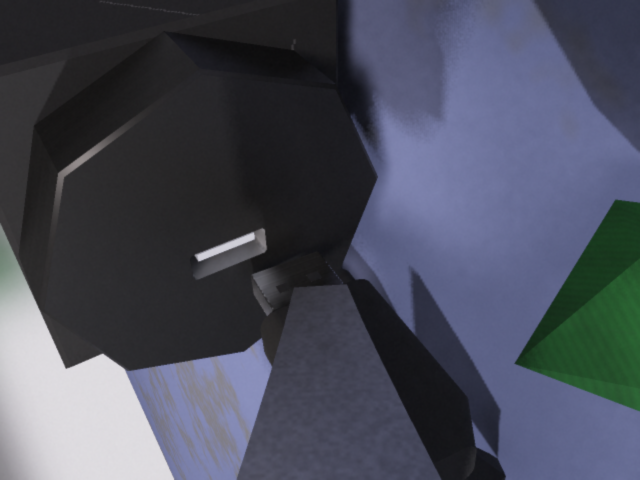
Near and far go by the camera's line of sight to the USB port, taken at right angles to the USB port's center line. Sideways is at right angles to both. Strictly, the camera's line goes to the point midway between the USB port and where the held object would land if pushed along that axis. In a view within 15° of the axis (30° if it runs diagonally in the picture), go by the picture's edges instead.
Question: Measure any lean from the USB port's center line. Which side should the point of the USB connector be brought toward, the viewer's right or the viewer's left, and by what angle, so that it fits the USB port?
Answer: The viewer's left, 2.5°
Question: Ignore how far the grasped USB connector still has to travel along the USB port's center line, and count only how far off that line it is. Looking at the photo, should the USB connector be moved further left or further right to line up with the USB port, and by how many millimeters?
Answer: Further left, 5 mm
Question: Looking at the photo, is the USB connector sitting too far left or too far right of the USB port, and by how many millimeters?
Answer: Too far right, 5 mm
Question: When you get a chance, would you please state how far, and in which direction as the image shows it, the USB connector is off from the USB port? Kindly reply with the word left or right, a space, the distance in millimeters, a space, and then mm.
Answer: right 5 mm
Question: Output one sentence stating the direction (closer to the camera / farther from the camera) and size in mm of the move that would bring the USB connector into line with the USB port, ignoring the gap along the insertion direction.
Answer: Move it 9 mm closer to the camera.
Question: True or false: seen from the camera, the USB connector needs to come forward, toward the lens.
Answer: True
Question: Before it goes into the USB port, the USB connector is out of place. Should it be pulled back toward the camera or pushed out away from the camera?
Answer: Pulled back
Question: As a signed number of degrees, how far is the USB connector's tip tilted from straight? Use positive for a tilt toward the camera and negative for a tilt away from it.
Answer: -6.7°
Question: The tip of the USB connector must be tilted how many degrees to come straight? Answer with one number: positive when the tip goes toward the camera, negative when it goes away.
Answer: +6.7°
